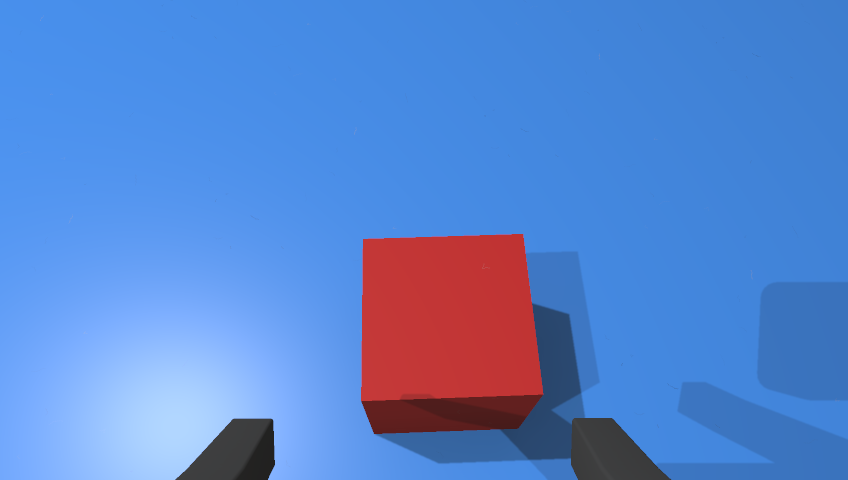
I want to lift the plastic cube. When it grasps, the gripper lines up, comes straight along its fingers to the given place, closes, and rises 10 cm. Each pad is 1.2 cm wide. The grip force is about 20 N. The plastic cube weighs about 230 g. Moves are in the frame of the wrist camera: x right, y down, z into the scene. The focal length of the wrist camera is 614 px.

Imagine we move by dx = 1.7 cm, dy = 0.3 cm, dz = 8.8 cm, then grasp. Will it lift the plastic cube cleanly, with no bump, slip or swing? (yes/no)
no

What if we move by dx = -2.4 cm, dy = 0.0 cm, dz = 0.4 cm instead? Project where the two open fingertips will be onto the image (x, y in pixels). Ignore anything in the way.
[178, 437] and [467, 437]

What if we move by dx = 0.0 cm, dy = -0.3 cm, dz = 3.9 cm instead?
[305, 390] and [540, 390]

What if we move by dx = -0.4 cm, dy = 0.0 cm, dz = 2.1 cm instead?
[279, 417] and [539, 417]
